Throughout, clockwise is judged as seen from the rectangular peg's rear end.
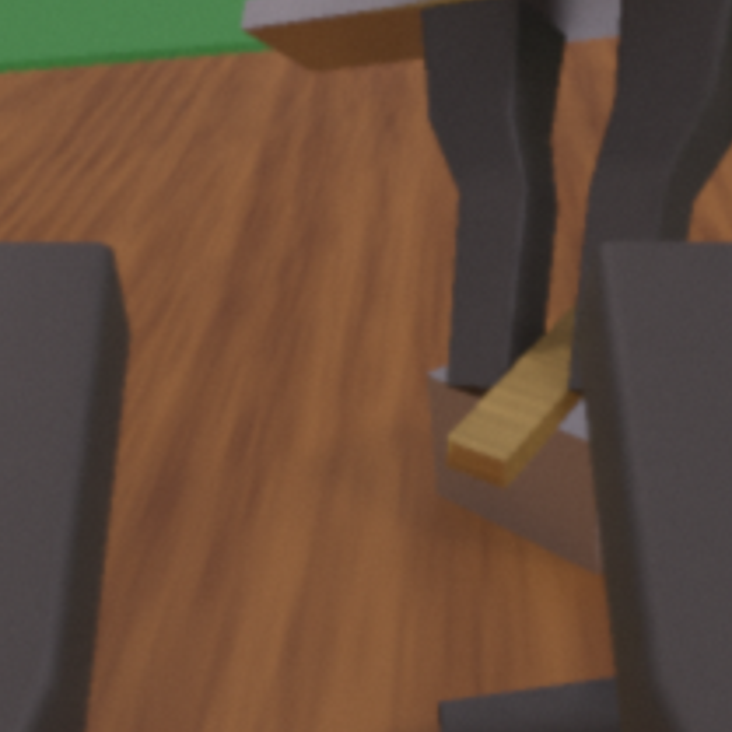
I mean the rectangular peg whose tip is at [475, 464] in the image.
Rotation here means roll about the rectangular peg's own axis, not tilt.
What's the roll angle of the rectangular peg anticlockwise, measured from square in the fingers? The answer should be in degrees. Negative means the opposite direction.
19
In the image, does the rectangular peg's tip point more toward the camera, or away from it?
Toward
